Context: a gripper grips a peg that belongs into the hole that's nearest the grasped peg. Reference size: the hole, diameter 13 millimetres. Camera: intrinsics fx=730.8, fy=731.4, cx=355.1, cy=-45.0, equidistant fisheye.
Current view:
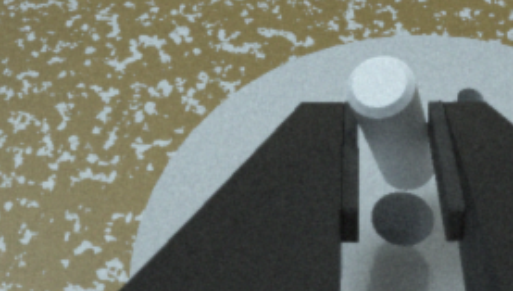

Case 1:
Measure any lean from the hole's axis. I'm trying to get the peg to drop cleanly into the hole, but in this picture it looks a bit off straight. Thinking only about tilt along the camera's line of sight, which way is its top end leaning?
Toward the camera
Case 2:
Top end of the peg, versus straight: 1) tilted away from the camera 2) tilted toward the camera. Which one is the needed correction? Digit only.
1
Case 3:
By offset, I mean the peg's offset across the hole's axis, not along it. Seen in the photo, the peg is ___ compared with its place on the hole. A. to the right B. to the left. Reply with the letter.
B
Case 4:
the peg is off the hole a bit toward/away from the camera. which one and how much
away, 4 mm
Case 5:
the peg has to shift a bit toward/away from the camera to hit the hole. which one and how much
toward, 4 mm
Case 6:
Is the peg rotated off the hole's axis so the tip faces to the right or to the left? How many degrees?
12.9 degrees right
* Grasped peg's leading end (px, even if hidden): (409, 166)
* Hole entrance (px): (402, 218)
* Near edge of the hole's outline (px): (395, 244)
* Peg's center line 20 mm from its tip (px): (393, 122)
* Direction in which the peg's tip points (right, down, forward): [0.20, 0.62, 0.76]
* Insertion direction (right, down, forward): [-0.09, 0.77, 0.63]
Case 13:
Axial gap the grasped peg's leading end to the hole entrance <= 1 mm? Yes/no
No
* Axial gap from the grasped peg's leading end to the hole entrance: 12 mm
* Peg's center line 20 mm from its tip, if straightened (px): (426, 102)
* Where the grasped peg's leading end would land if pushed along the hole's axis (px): (400, 198)
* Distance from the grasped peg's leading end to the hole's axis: 5 mm
